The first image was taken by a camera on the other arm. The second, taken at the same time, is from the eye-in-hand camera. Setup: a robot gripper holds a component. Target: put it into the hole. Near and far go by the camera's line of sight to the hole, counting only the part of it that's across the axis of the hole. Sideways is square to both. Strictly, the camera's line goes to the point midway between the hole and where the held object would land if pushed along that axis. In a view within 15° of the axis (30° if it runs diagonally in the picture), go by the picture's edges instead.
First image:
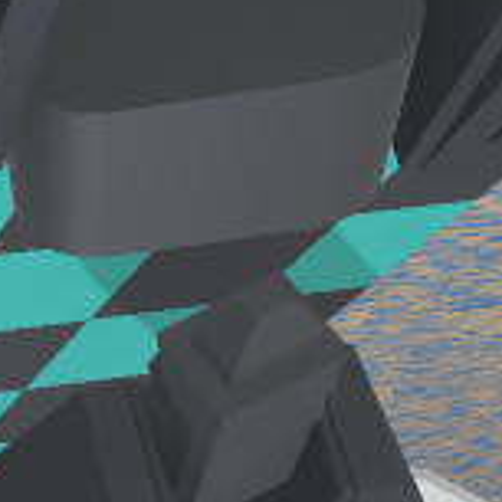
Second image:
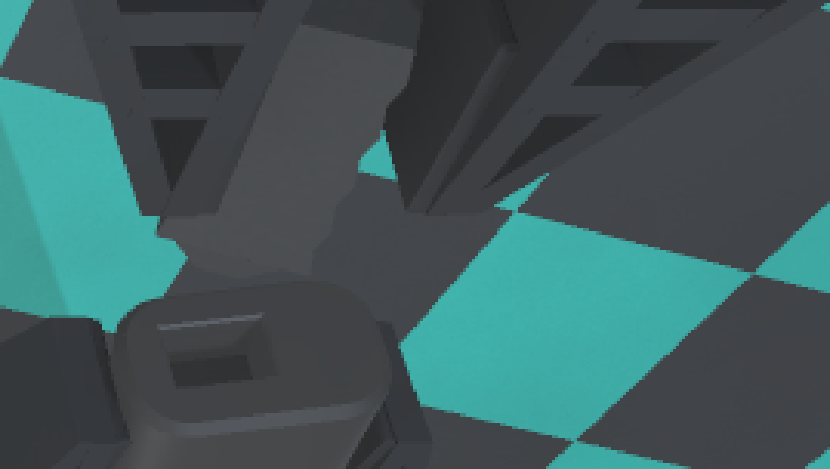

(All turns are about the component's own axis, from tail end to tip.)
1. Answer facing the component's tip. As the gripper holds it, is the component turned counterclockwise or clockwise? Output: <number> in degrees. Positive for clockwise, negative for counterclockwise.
-20
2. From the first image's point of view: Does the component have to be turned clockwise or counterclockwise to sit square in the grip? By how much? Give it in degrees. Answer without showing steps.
clockwise, 20 deg
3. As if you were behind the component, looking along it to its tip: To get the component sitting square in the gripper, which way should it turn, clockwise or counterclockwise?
counterclockwise
